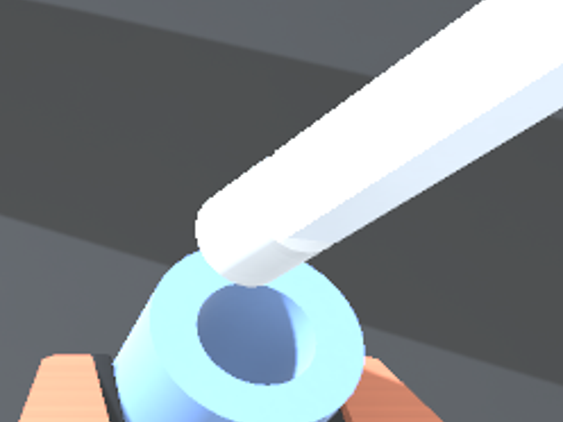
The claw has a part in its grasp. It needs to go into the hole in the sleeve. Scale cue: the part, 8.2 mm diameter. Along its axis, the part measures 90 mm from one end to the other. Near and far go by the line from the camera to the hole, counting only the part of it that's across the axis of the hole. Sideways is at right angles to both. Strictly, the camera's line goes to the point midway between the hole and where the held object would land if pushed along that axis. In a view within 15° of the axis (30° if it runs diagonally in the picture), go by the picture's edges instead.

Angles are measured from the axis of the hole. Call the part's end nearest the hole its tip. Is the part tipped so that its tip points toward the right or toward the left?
Its tip points toward the left.
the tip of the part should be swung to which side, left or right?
right
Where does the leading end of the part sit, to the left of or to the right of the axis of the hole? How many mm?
left, 5.4 mm
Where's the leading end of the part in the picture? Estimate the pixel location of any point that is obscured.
(234, 244)
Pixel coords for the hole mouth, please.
(256, 333)
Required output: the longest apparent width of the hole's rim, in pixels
123 px
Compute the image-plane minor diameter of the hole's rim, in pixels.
96 px
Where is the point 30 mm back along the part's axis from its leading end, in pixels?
(519, 55)
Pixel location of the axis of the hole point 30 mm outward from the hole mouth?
(412, 117)
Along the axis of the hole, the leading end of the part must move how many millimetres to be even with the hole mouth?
10.7 mm
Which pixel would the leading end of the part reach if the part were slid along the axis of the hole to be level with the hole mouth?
(192, 311)
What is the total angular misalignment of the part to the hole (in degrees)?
16.3 degrees
